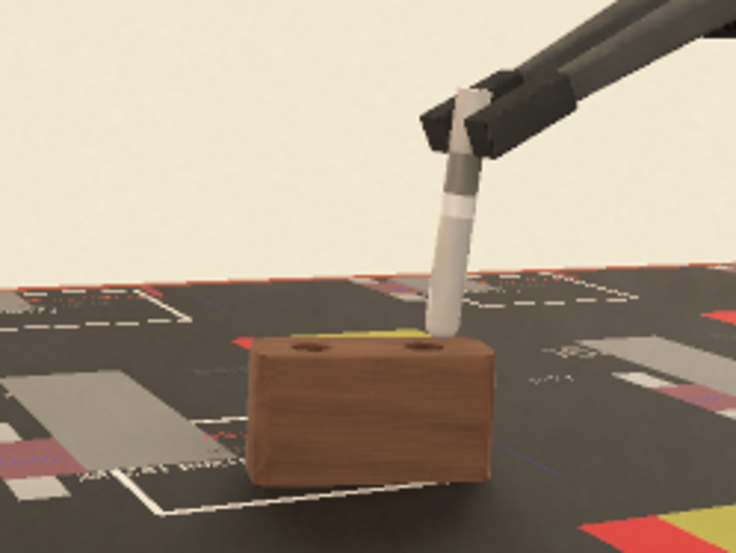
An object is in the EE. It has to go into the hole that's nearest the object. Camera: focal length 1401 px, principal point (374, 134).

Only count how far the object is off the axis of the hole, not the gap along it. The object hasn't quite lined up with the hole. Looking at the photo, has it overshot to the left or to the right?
It has overshot to the right.
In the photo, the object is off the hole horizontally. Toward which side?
The right side
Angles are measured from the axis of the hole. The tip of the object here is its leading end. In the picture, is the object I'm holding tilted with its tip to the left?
Yes
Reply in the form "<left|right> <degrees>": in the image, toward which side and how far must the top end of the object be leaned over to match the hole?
left 5
